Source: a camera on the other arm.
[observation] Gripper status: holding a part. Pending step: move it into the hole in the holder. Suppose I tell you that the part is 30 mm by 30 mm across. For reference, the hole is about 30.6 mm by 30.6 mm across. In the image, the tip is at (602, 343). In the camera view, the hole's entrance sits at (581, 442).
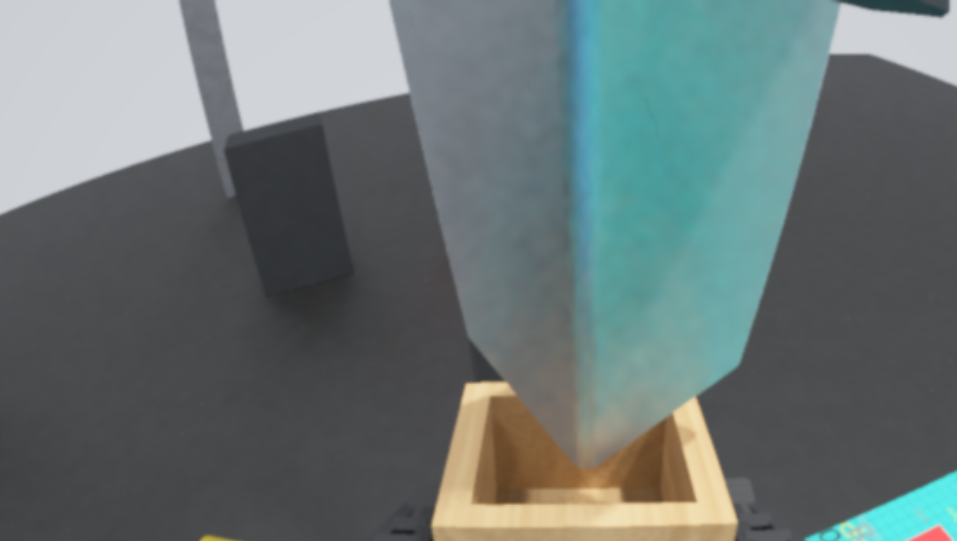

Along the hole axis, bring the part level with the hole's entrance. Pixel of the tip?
(601, 429)
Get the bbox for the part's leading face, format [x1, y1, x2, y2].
[462, 238, 746, 475]
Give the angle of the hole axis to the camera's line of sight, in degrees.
57 degrees
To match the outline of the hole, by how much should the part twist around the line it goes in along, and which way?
Clockwise, 36°.
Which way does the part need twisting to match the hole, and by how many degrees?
Clockwise, 36°
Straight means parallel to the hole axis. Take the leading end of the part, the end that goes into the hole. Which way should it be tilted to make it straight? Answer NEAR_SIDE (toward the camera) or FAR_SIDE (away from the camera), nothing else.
NEAR_SIDE
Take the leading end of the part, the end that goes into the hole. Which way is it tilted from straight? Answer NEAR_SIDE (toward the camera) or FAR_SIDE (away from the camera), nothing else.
FAR_SIDE
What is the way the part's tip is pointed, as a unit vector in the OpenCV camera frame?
[0.05, 0.48, 0.87]
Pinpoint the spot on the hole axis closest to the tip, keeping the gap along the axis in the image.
(582, 354)
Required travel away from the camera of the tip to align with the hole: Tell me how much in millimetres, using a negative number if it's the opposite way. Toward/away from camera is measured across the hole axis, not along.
-3.9
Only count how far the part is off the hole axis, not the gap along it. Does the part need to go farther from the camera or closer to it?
Closer to the camera, by 3.9 mm.
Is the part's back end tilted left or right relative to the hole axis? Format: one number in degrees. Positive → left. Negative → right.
0
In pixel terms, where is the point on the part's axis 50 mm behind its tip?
(608, 37)
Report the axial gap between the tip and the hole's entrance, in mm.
14.8 mm
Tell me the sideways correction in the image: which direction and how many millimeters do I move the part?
Left, 3.0 mm
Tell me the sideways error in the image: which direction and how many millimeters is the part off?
Right, 3.0 mm
